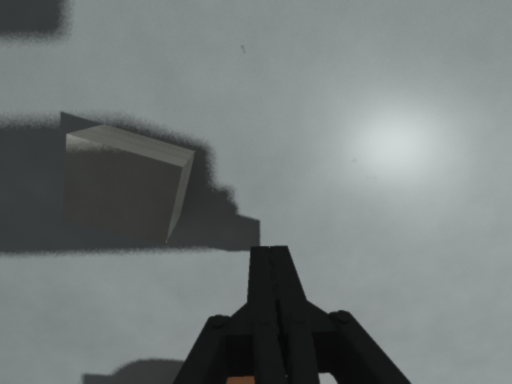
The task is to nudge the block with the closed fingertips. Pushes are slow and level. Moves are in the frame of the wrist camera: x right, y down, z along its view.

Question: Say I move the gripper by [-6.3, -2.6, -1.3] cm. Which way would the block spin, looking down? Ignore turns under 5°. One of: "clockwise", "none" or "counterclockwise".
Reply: clockwise

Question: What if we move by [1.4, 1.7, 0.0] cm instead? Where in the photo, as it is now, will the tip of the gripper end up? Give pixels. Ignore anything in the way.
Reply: [295, 295]

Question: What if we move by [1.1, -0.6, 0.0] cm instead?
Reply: [289, 252]

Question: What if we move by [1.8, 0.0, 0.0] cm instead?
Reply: [302, 262]

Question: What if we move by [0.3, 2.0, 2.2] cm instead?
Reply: [271, 286]
